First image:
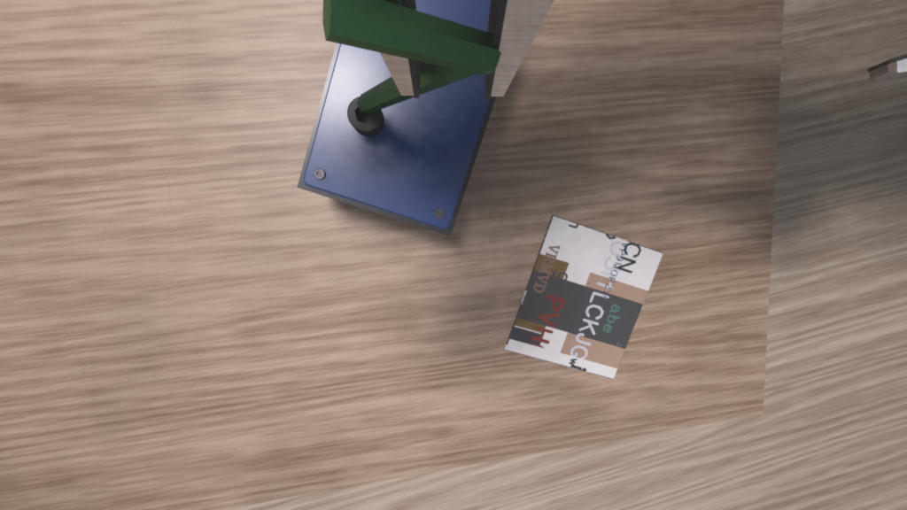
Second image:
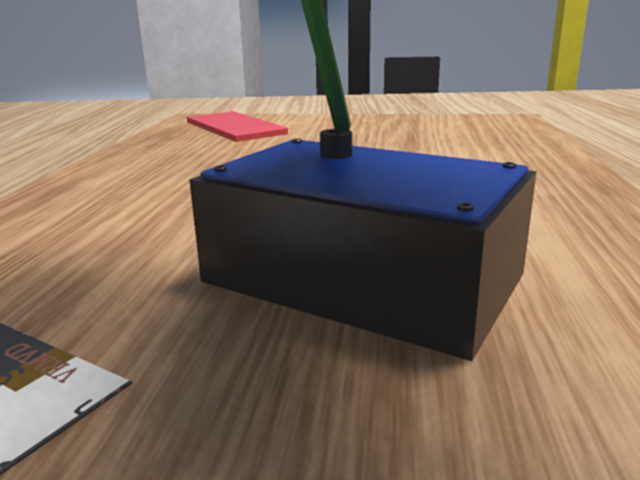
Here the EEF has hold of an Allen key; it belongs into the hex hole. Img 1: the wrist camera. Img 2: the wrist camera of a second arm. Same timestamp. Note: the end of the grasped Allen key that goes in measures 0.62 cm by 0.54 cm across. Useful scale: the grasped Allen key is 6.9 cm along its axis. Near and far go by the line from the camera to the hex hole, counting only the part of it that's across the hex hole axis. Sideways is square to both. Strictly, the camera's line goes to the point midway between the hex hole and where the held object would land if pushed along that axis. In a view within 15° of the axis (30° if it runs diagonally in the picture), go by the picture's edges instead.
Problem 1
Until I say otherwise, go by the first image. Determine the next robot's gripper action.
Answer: Tilt the Allen key's rear end 17 degrees to the left and 19 degrees further from the camera, pivoting on its bottom. Twist it 18 degrees clockwise, as seen from its rear end. Shift the Allen key 1.9 mm to the left and 2.1 mm nearer to the camera. Then slide it straight in.
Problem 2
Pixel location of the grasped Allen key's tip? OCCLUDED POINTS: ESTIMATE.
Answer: (365, 104)
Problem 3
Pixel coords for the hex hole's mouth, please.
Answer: (364, 113)
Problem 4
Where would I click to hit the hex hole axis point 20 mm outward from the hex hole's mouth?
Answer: (352, 93)
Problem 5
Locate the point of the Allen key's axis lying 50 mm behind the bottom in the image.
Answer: (432, 72)
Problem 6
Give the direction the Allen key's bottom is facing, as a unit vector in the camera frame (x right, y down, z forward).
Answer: [-0.50, -0.25, 0.83]
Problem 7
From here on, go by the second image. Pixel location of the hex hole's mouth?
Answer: (335, 131)
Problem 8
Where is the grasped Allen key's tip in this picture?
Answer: (343, 128)
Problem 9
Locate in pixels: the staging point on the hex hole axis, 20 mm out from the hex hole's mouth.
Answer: (335, 72)
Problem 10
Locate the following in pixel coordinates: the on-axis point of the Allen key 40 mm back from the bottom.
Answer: (315, 18)
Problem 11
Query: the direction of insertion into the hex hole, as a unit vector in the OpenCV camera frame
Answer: [0.02, 0.93, 0.37]
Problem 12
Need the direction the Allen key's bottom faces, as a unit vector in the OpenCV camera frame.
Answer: [0.23, 0.70, 0.67]
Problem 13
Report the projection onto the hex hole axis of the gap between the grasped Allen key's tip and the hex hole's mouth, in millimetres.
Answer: 1.2 mm
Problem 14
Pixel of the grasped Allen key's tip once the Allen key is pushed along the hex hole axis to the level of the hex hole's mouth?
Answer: (343, 132)
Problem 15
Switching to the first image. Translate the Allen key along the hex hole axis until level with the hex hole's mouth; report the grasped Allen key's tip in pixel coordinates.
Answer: (366, 105)
